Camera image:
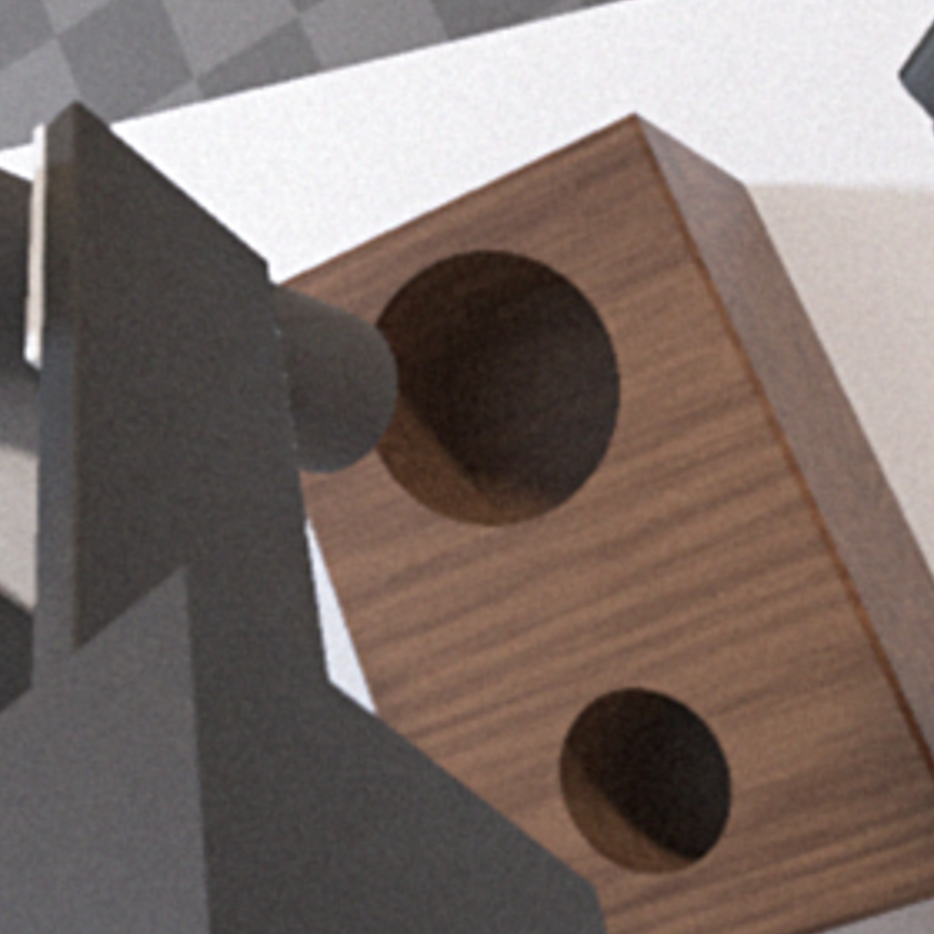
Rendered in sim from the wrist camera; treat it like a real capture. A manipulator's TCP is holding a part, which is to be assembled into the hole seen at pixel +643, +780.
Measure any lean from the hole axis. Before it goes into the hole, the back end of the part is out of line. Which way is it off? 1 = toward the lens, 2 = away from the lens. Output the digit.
2

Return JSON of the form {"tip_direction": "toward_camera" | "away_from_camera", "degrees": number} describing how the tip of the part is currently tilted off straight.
{"tip_direction": "toward_camera", "degrees": 9}

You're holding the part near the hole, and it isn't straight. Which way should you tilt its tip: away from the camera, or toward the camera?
away

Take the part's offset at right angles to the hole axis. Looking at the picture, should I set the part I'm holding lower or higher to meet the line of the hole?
lower

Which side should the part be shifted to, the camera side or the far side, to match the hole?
The camera side, 16 mm.

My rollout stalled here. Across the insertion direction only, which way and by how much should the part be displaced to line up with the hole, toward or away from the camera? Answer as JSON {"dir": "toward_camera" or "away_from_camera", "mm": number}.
{"dir": "toward_camera", "mm": 16}

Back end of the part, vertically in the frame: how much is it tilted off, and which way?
6°, up

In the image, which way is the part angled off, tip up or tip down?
Tip down

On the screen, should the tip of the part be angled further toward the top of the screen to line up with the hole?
Yes
